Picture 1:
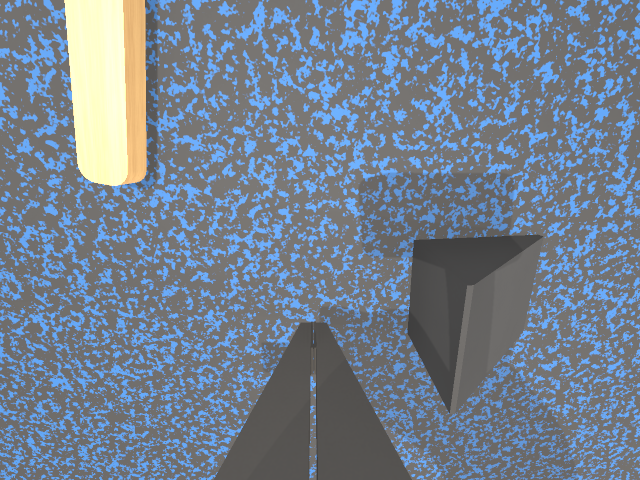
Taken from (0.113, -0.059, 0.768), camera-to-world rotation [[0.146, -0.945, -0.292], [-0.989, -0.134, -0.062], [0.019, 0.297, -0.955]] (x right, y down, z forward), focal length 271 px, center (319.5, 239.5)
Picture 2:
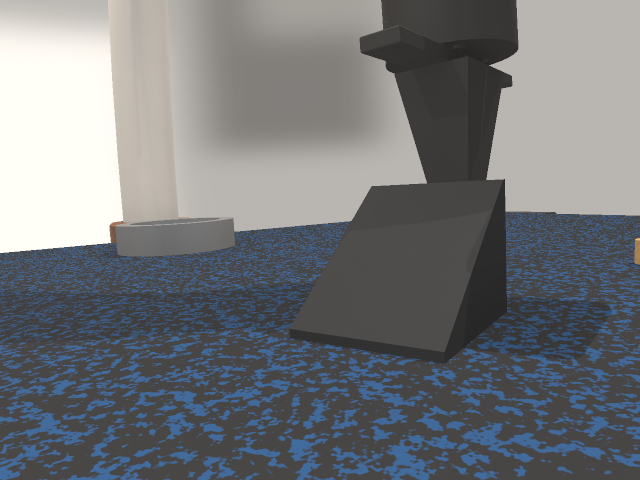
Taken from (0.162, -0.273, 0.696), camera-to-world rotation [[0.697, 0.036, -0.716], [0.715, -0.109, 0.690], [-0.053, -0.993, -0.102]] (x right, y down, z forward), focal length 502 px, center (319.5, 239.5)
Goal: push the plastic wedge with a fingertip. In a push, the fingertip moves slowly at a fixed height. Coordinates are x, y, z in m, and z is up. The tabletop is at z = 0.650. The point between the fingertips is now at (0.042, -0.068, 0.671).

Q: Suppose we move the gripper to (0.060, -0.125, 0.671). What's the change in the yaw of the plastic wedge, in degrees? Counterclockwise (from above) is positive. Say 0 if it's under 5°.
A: 0
